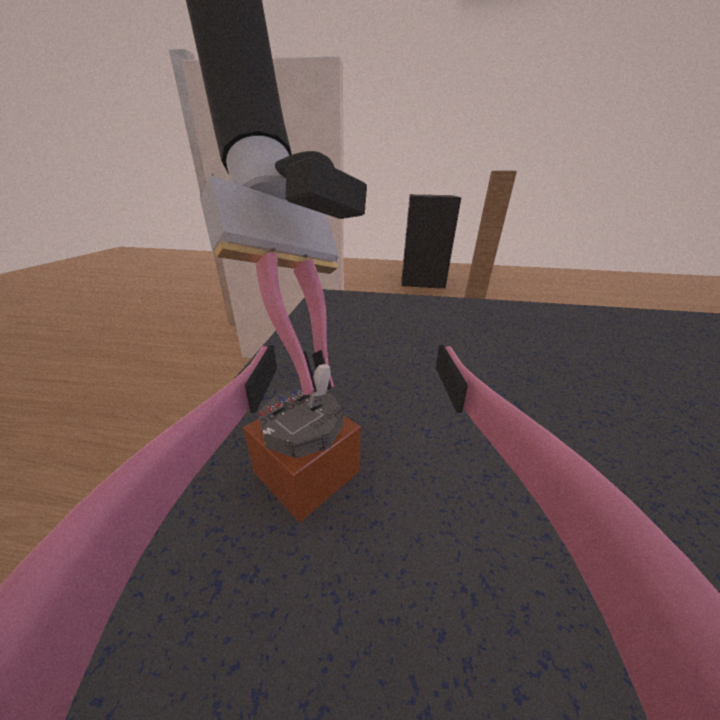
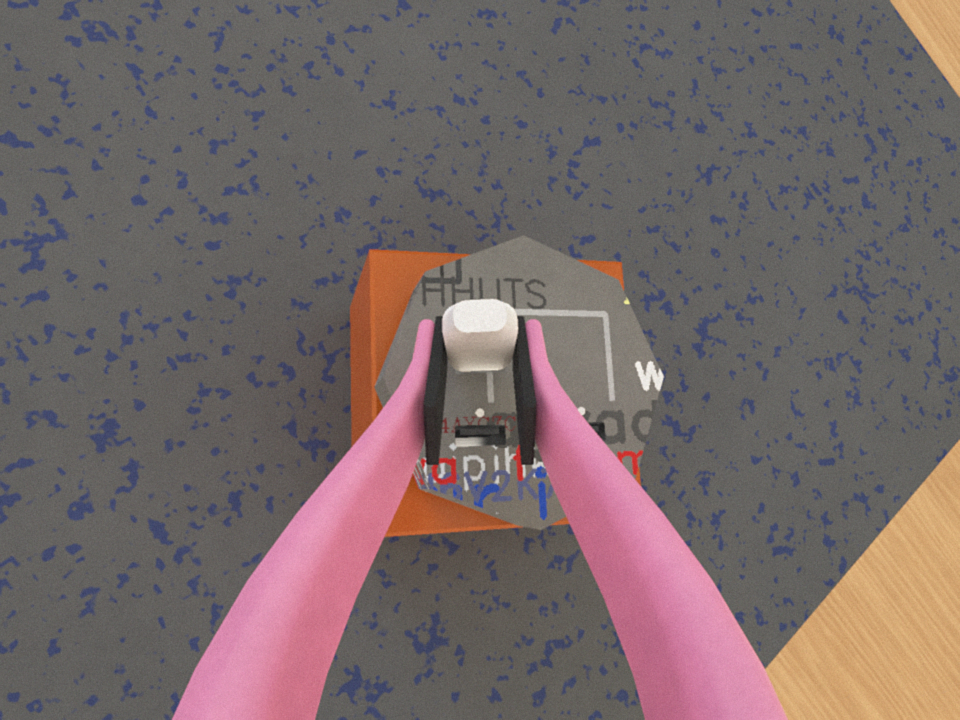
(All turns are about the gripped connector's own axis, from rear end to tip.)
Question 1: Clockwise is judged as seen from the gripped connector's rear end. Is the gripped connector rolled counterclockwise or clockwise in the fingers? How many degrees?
Counterclockwise, 3 deg

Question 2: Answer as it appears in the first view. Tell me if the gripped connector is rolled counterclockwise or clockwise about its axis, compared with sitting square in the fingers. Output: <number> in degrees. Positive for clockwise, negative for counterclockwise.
-3

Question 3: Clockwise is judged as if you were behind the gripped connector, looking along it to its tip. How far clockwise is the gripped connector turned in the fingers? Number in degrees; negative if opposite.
-3

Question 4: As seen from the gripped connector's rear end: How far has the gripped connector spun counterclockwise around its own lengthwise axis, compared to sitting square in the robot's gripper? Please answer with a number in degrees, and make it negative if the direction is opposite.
3
